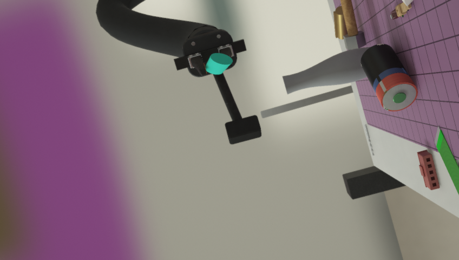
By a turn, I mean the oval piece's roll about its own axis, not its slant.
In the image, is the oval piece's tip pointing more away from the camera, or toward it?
Toward
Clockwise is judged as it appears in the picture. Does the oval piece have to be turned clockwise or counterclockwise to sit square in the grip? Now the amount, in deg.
30° counterclockwise
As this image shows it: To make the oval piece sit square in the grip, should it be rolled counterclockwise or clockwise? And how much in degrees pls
30° counterclockwise
